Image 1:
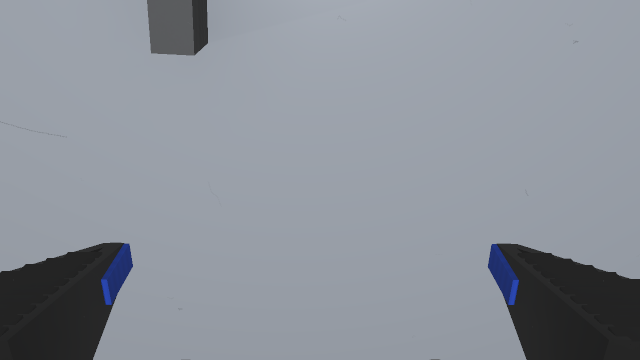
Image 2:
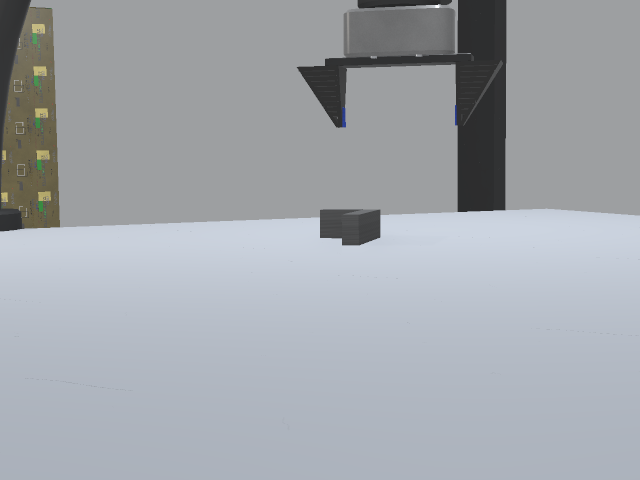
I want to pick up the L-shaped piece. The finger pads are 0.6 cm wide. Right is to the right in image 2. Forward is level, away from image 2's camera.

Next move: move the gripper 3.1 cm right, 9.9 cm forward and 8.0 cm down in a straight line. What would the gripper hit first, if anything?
The L-shaped piece
